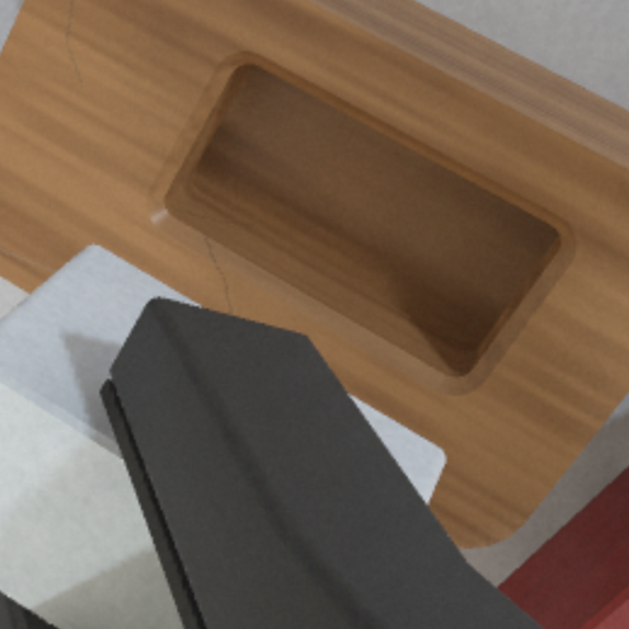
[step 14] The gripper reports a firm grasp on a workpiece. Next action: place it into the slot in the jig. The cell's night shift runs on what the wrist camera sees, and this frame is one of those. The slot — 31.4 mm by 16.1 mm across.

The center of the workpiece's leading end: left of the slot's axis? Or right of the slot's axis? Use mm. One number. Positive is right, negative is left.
-2.9

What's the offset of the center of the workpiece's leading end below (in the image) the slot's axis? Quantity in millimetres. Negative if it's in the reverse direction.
7.8

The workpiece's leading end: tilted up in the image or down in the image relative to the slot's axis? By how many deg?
Up, 2 degrees

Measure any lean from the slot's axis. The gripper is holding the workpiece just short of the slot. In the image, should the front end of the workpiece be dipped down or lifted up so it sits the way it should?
down

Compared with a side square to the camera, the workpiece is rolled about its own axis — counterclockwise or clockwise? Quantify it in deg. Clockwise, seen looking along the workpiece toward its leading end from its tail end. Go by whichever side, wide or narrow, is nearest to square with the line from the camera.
Counterclockwise, 4 degrees
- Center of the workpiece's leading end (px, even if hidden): (219, 416)
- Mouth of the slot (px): (348, 224)
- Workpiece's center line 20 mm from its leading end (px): (131, 533)
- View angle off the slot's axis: 18 degrees
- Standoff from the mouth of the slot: 29.6 mm
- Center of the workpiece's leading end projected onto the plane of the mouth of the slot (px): (305, 302)
